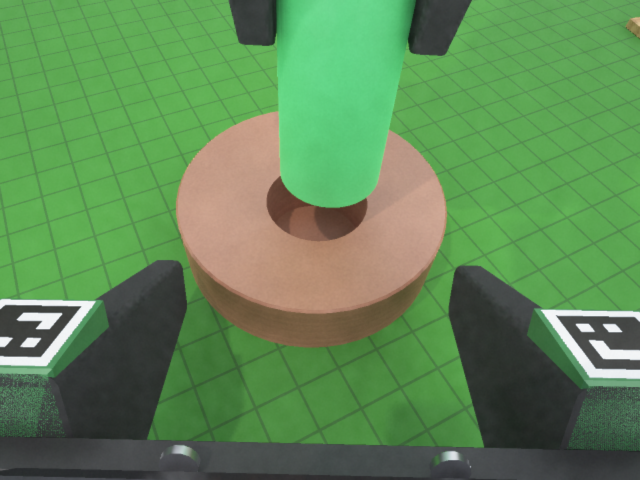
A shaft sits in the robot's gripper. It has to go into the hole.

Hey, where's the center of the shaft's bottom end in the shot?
(329, 170)
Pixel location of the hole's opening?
(317, 200)
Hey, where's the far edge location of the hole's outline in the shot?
(320, 165)
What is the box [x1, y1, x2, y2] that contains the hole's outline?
[266, 165, 367, 241]
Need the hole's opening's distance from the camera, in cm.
13.3 cm
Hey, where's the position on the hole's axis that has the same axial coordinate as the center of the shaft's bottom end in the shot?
(319, 172)
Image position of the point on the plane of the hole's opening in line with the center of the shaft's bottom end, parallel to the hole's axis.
(326, 198)
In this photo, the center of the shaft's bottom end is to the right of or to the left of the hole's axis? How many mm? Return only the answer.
right, 3 mm
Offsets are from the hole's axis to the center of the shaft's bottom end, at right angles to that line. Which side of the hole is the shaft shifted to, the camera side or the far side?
The far side, 1 mm.
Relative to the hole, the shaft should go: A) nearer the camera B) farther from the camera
A
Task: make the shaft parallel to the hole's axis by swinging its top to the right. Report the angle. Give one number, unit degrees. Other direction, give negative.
0
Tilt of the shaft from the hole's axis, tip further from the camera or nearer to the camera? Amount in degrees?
0°
